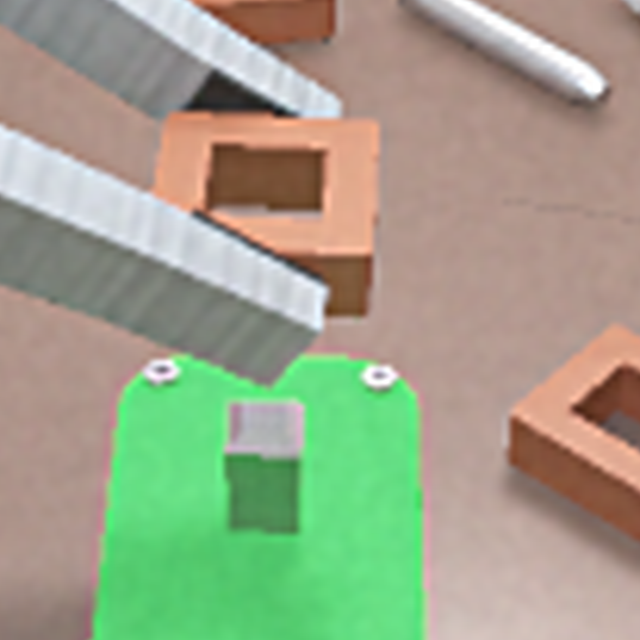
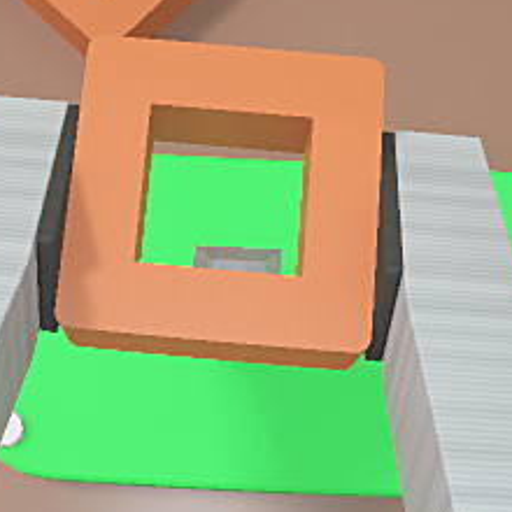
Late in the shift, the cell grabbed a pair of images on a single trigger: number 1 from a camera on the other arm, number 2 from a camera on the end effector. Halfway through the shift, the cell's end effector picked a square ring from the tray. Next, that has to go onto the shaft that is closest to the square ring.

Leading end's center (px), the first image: (266, 245)
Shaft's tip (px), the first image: (264, 416)
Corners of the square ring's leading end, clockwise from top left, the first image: (169, 175), (376, 185), (369, 320), (147, 310)
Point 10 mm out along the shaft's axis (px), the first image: (264, 358)
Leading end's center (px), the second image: (222, 219)
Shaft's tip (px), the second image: (236, 285)
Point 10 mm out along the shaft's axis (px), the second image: (240, 264)
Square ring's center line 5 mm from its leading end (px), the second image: (223, 204)
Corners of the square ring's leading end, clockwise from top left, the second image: (97, 75), (370, 99), (355, 372), (64, 345)
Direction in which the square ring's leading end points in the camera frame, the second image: [0.02, 0.32, 0.95]
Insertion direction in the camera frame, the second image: [0.02, 0.32, 0.95]
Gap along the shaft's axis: 26.0 mm
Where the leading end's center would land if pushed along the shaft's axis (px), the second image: (216, 283)
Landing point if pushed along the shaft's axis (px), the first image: (266, 404)
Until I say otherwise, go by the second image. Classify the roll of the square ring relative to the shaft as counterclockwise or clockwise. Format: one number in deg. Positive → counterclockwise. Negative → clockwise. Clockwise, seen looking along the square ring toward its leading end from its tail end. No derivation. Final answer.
-2.1
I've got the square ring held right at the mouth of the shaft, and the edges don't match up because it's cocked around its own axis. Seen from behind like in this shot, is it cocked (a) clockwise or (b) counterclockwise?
a
